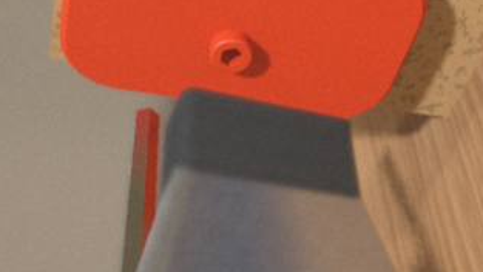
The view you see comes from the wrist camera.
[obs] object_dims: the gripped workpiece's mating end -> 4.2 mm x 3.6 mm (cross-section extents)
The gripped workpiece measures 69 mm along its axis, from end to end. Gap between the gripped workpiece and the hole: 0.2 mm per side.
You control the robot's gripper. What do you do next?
Swing the gripped workpiece's tail end 10 degrees further from the camera, pivoting on its leading end. Turn it 6 degrees anticlockwise, as seen from its tail end. Shift the gripped workpiece 14.1 mm to the right and 2.5 mm further from the camera. Then push it straight in.
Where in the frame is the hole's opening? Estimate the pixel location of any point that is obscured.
[231, 57]
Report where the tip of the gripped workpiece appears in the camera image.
[146, 117]
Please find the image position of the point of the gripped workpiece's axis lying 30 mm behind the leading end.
[136, 253]
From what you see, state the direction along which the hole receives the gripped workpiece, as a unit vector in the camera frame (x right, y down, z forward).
[-0.10, -0.63, 0.77]
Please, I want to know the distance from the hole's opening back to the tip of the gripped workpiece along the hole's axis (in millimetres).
18.6 mm
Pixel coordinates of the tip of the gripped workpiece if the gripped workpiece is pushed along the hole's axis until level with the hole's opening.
[152, 45]
